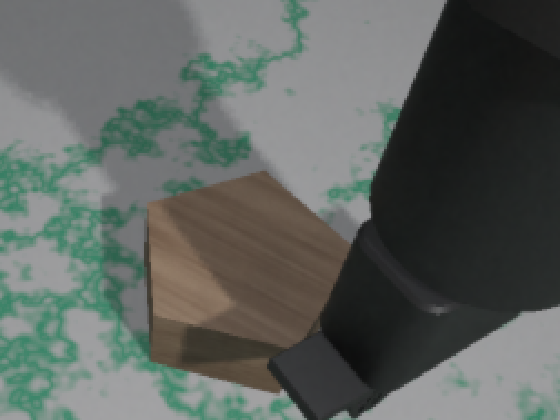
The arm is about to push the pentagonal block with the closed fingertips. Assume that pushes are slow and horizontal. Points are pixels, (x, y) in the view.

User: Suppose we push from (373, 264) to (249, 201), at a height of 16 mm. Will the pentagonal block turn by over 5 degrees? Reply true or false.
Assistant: true
